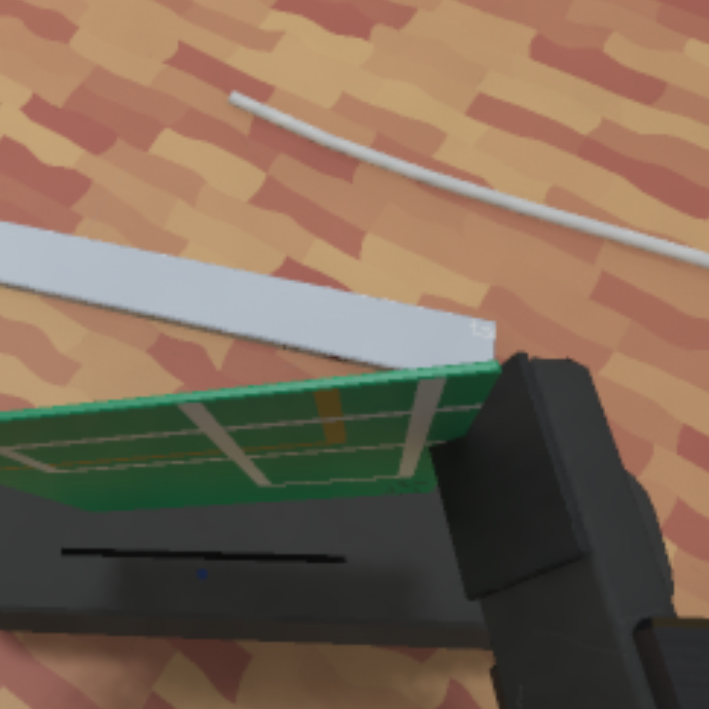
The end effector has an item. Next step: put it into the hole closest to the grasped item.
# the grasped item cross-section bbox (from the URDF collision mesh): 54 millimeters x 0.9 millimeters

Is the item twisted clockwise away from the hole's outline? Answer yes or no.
No

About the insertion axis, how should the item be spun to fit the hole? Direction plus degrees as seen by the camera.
CW 2.1°

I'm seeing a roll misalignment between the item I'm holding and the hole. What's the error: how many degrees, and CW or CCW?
2.1° CCW

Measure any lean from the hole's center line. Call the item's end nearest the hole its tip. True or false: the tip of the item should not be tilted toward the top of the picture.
True

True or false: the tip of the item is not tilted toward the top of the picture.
False

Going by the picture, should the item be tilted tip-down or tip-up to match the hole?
tip-down

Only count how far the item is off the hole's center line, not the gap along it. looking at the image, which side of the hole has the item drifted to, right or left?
right

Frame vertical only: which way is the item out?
Toward the top

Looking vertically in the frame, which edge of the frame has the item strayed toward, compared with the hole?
The top edge

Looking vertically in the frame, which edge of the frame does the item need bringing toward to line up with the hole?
The bottom edge

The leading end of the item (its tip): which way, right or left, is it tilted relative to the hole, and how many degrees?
Right, 16.4°

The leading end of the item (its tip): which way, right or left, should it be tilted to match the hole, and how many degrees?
Left, 16.4°
